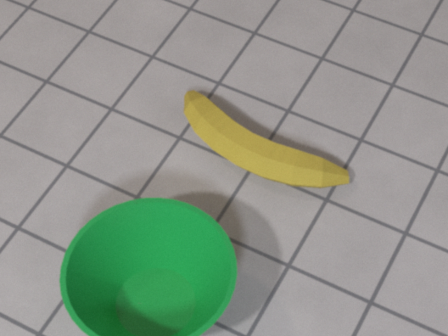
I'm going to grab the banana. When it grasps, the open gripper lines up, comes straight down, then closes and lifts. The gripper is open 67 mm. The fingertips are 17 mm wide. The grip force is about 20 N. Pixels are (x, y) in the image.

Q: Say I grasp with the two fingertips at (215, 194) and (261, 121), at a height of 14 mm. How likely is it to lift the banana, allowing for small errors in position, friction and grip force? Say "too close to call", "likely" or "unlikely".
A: too close to call
